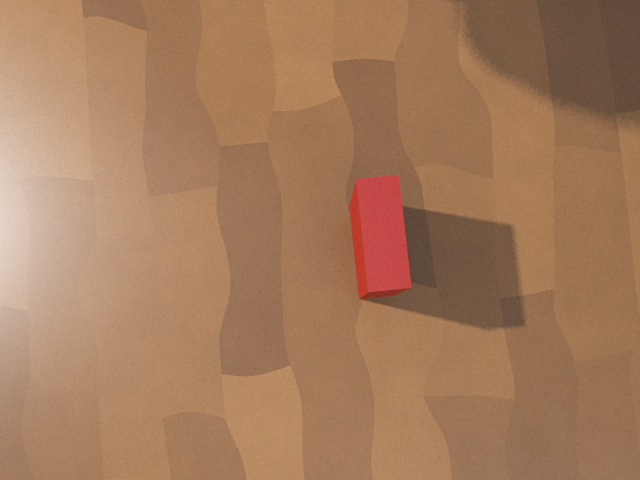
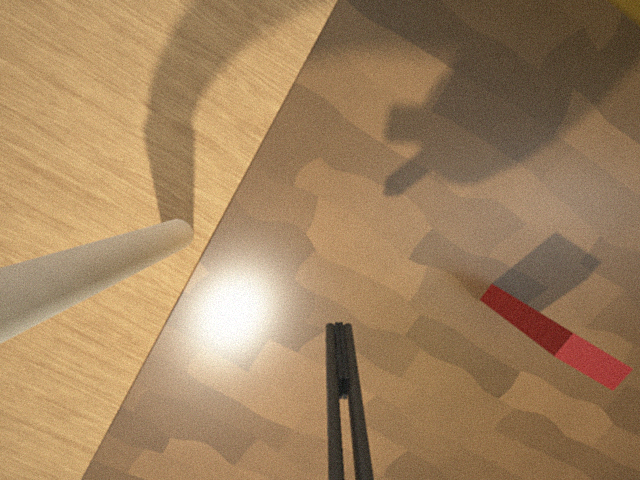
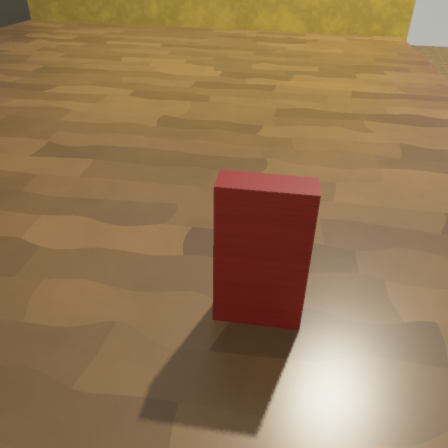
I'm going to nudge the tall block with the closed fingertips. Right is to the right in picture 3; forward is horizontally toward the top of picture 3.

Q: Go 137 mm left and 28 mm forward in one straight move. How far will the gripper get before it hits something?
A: All the way
